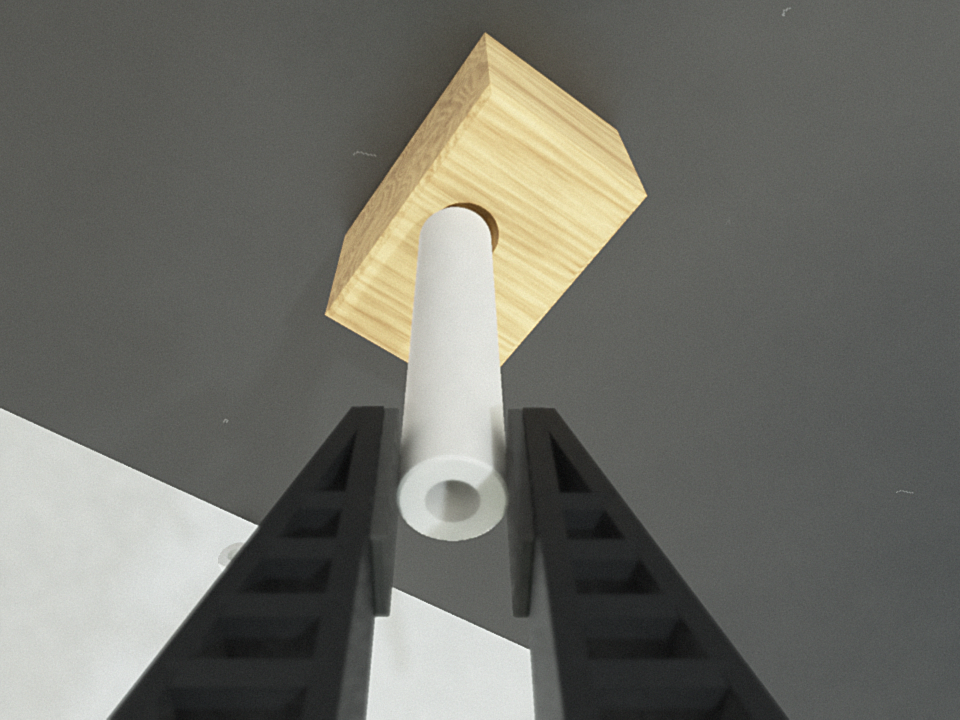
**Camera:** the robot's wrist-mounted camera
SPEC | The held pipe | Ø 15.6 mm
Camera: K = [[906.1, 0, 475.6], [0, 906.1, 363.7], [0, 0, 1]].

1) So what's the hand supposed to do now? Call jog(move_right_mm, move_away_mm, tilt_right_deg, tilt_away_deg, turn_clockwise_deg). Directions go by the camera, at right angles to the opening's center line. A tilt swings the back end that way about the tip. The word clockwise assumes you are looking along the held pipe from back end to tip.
jog(2.0, 2.0, 0, 0, 0)
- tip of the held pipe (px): (455, 240)
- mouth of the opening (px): (463, 235)
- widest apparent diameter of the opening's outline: 70 px
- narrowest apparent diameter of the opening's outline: 64 px
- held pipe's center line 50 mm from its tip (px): (454, 363)
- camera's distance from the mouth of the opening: 20.8 cm
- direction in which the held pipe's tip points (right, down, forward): [-0.02, -0.54, 0.84]
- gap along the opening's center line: 7.3 mm
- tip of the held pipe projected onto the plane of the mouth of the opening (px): (455, 227)
